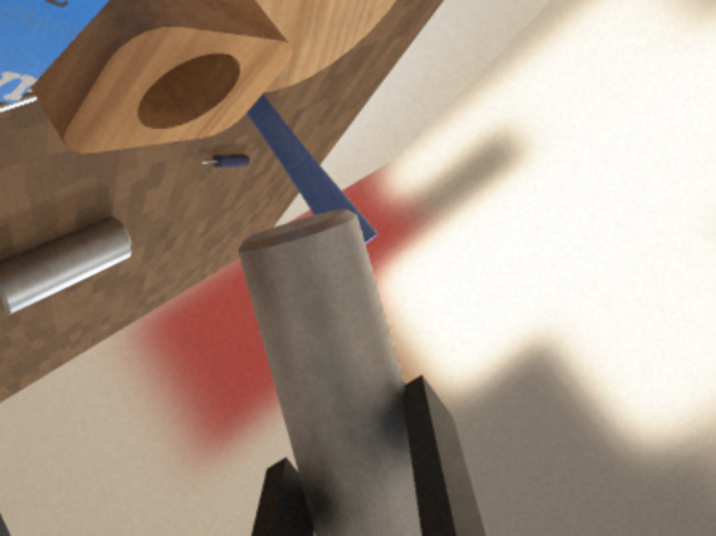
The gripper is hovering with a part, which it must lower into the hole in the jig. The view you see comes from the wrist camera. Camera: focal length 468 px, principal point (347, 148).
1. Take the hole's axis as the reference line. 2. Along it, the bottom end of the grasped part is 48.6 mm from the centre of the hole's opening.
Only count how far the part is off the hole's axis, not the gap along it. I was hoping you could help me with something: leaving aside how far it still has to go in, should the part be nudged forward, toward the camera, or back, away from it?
back
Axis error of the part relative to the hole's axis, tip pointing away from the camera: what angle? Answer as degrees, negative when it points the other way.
-14
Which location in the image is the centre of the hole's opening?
(192, 93)
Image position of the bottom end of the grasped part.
(296, 224)
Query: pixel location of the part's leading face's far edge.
(296, 220)
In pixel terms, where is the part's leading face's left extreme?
(243, 240)
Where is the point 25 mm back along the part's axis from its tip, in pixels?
(322, 319)
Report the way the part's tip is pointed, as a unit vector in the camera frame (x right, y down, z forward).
[-0.28, -0.96, 0.04]
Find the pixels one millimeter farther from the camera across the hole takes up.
1.7
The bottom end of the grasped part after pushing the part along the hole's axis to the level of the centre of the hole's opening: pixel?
(195, 83)
